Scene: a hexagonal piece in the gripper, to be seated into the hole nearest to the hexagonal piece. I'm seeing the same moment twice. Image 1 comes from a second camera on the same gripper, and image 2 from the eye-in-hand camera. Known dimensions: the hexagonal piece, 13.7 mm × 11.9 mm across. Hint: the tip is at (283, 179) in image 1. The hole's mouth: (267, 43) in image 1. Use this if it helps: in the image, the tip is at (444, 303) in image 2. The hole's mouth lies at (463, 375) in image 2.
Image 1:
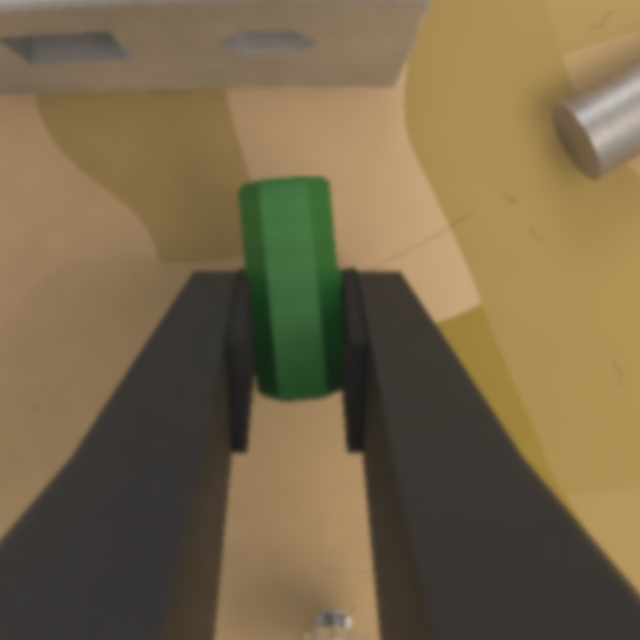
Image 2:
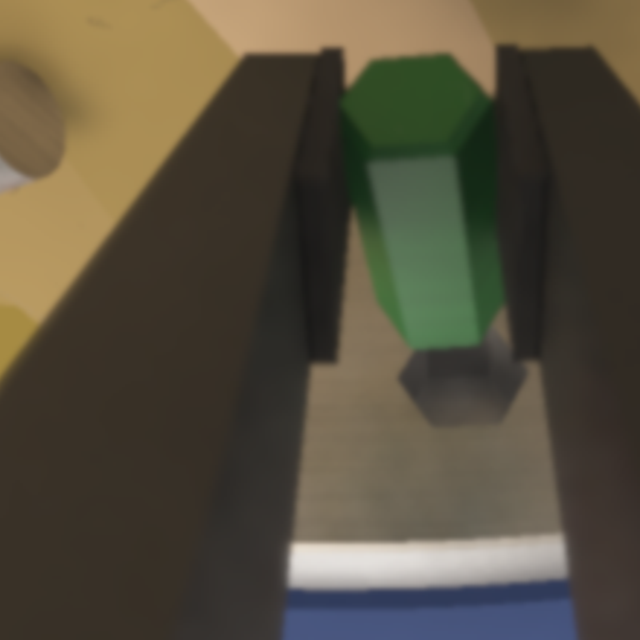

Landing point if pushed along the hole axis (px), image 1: (283, 40)
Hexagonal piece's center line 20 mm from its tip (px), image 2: (424, 188)
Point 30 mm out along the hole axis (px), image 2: (469, 246)
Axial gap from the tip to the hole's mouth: 2.1 cm
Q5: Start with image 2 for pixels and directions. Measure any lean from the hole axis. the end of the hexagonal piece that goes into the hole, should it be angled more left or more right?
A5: left
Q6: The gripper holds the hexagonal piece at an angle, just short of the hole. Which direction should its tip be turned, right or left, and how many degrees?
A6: Left, 5 degrees
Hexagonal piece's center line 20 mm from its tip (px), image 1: (295, 313)
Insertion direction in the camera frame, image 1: [0.00, -1.00, 0.02]
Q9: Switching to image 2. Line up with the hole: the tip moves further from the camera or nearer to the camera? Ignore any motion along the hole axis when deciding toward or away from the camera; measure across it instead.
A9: Further
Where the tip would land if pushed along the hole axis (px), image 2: (442, 387)
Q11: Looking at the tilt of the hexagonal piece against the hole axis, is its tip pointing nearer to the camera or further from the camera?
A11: Nearer
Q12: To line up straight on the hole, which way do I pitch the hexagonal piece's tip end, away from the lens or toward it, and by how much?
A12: Away from the lens, 2°
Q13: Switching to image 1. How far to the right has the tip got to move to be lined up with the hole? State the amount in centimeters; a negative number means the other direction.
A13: -0.2
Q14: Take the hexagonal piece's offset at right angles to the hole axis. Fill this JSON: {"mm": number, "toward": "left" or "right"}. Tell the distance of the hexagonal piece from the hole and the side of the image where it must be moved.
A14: {"mm": 2, "toward": "left"}
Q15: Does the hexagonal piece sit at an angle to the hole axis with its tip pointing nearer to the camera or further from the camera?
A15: Nearer
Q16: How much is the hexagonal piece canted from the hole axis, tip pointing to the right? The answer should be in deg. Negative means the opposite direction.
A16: -5
